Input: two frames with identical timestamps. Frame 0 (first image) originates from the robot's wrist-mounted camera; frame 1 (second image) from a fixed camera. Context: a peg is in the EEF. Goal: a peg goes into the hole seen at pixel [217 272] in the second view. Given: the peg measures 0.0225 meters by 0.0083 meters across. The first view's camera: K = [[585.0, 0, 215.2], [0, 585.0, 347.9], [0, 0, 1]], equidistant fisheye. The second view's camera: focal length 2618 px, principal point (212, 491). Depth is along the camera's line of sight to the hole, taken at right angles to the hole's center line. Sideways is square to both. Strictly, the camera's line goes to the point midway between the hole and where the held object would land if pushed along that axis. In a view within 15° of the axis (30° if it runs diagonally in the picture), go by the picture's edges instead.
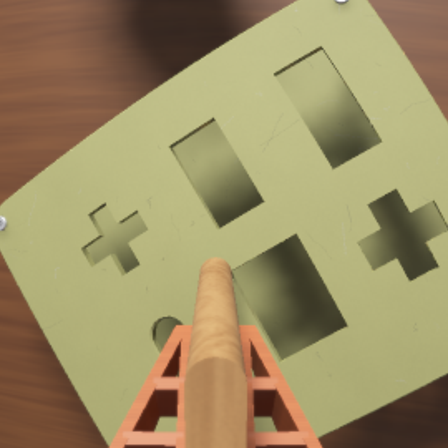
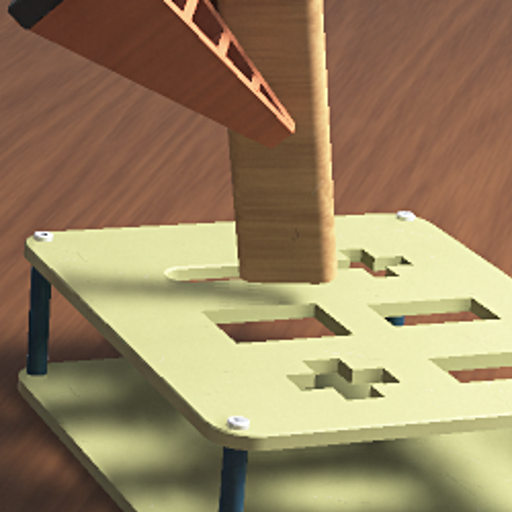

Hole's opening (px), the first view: (181, 358)
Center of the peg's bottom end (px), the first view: (215, 299)
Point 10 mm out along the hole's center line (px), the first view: (169, 366)
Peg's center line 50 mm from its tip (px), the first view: (215, 363)
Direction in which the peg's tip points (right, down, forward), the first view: [0.00, -0.31, 0.95]
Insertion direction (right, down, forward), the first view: [0.25, -0.20, 0.95]
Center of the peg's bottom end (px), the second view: (288, 273)
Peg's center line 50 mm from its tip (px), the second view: (274, 76)
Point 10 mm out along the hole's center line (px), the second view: (220, 231)
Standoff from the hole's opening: 5.4 mm
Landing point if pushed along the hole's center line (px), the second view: (286, 296)
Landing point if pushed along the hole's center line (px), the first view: (220, 297)

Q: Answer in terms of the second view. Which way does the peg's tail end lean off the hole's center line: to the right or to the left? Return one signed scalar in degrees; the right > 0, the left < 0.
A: -7.8

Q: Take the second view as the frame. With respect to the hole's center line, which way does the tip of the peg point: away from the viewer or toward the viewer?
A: Away

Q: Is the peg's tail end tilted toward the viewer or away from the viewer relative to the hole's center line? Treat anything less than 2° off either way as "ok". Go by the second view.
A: Toward

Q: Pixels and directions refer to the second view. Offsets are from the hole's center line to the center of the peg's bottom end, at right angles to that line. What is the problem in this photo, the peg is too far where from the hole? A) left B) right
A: B

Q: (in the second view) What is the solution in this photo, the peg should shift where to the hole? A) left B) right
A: A

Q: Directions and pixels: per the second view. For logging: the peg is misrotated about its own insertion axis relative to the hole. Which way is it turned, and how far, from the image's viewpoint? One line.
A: clockwise 31.4 degrees

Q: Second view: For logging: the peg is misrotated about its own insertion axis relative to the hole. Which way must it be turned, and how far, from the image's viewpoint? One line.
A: counterclockwise 31.4 degrees

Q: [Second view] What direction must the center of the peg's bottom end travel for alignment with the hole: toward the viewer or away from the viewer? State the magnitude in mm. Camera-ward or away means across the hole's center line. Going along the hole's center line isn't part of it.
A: Away, 13.2 mm

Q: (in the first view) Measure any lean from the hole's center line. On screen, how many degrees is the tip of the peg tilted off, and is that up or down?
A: 13.0°, up

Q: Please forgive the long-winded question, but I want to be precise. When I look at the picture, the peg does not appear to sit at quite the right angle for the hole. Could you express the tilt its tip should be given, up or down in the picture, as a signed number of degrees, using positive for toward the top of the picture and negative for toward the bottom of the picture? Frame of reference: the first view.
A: -13.0°
